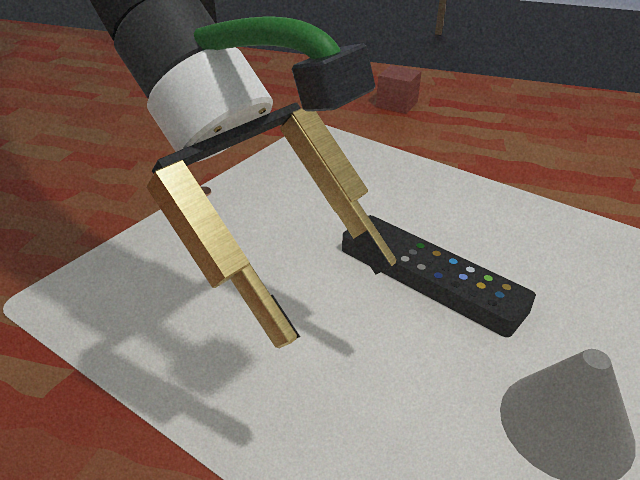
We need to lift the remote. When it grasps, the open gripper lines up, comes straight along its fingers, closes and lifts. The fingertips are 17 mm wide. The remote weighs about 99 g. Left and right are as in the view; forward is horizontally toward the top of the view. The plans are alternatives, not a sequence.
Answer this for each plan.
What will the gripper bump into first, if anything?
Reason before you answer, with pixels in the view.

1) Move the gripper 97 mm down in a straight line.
Path of the gripper's tip: (341, 302) to (335, 403)
Height above the table: 80 mm to -17 mm
After 75 mm, a finger hits the table at (288, 421).
Answer: The table

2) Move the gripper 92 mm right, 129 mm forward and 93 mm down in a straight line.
Path of the gripper's tip: (341, 302) to (436, 280)
Height above the table: 80 mm to -14 mm
After 111 mm, a finger hits the remote at (430, 265).
Answer: The remote

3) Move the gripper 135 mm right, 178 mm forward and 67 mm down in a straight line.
Path of the gripper's tip: (341, 302) to (478, 224)
Height above the table: 80 mm to 12 mm
After 195 mm, a finger hits the remote at (429, 258).
Answer: The remote
